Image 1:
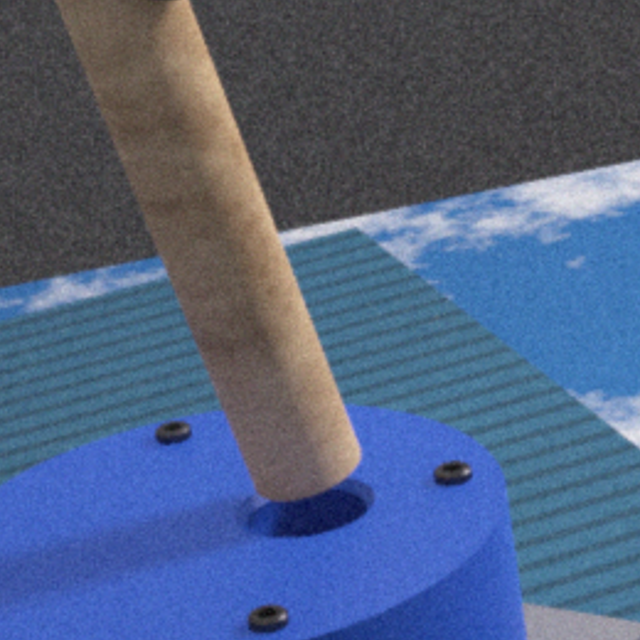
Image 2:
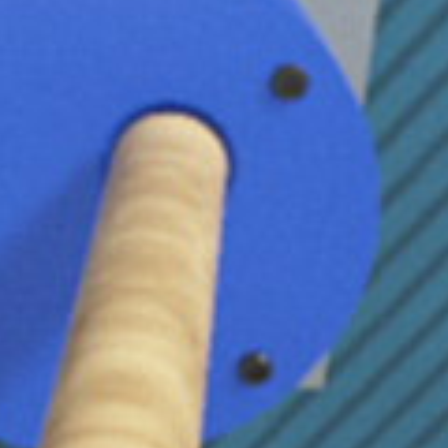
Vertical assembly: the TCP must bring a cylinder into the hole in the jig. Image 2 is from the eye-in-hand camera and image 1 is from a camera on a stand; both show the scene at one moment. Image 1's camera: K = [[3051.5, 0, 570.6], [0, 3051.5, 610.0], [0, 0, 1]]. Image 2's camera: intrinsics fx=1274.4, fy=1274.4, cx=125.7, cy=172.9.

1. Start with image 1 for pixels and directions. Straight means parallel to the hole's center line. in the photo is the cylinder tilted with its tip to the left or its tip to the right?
right

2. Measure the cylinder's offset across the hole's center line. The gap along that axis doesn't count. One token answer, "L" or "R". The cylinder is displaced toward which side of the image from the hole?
R

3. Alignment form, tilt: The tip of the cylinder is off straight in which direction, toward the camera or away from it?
The tip is off straight by 4° away from the camera.

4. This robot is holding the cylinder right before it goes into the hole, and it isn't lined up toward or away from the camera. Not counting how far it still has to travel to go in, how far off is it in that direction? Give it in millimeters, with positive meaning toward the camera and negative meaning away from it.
-2 mm

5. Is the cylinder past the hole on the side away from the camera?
Yes

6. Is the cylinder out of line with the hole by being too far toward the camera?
No
